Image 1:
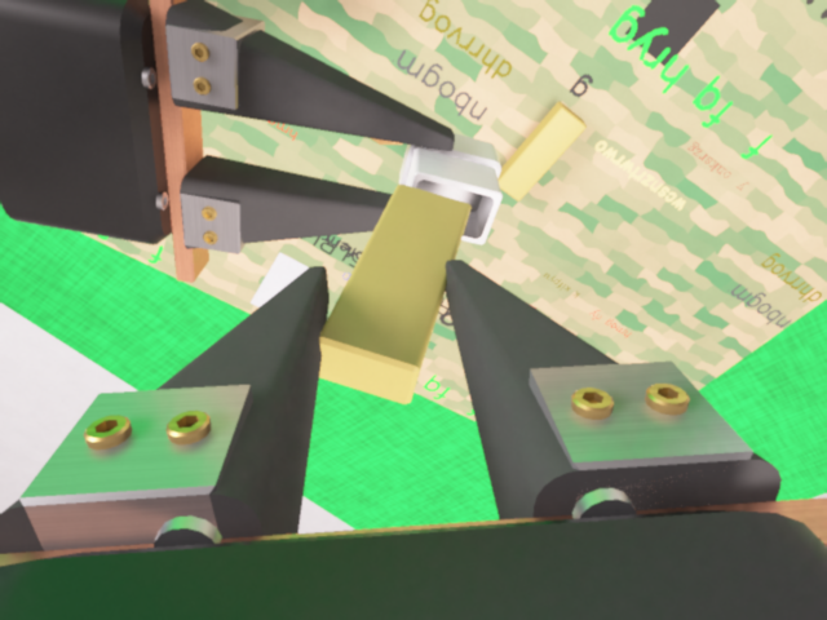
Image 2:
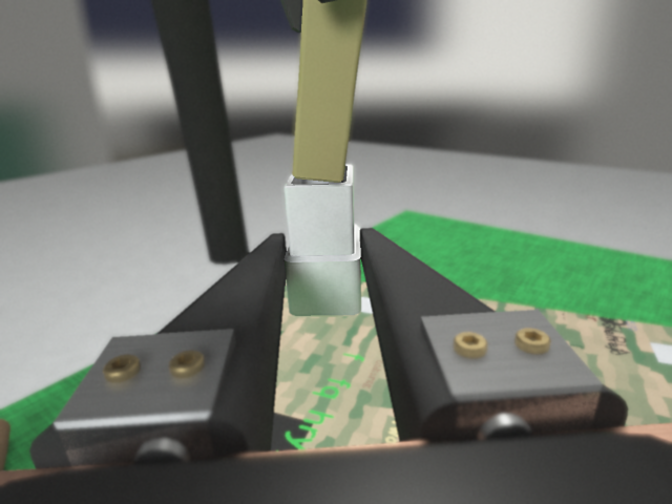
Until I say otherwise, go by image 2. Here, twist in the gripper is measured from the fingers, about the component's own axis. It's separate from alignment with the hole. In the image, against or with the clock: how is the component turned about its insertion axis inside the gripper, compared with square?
with the clock
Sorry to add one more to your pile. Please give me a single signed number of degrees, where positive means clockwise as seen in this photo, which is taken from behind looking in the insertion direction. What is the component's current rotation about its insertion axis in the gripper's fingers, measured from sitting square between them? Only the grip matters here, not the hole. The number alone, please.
11
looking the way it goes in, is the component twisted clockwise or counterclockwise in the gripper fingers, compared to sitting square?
clockwise
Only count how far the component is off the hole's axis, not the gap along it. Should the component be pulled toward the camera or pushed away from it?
pushed
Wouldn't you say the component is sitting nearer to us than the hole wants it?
Yes
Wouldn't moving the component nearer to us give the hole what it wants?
No
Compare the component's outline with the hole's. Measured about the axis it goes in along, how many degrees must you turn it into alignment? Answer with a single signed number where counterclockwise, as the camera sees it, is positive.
-3 degrees
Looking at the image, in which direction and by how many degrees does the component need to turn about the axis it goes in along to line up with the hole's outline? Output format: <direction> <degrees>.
clockwise 3
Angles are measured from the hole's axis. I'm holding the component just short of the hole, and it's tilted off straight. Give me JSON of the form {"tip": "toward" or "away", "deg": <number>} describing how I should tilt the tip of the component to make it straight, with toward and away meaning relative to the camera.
{"tip": "toward", "deg": 11}
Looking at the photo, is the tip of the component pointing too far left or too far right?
It's pointing too far left.
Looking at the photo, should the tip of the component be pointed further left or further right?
It should be pointed further right.
